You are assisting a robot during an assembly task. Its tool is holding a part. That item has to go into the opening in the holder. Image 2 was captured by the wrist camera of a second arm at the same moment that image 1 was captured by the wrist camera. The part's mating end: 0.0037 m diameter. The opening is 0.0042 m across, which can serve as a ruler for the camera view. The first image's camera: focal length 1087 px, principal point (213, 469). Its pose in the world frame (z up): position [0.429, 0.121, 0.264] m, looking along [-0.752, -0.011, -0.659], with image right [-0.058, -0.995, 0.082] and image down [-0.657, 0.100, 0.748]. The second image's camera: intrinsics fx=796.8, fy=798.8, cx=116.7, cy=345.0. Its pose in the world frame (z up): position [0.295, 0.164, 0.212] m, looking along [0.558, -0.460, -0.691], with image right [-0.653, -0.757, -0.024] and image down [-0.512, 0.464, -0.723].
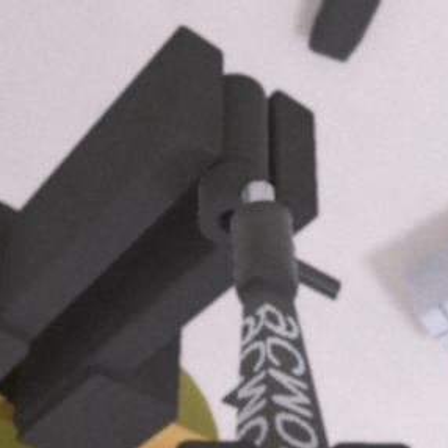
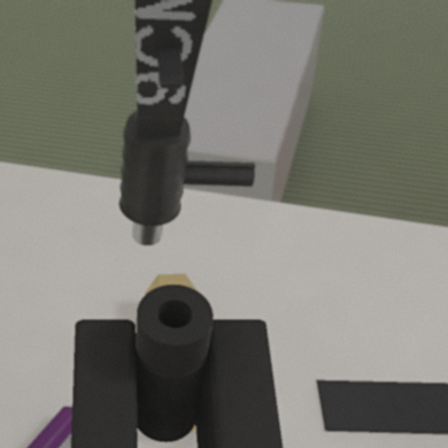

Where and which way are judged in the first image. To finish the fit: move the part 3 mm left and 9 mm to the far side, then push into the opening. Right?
No. Tilt the part's tail end 3° left, pivoting on its leading end. Then make that move, and push it straight in.
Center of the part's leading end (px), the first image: (258, 192)
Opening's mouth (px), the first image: (233, 221)
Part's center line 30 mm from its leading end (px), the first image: (277, 396)
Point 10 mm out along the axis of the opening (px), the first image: (233, 281)
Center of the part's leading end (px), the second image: (146, 235)
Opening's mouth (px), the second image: (175, 313)
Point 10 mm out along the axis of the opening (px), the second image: (180, 256)
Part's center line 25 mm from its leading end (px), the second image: (166, 45)
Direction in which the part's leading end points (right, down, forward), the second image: [-0.04, 0.61, 0.79]
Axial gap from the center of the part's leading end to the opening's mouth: 4 mm
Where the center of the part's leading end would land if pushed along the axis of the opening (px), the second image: (145, 257)
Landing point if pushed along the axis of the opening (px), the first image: (257, 168)
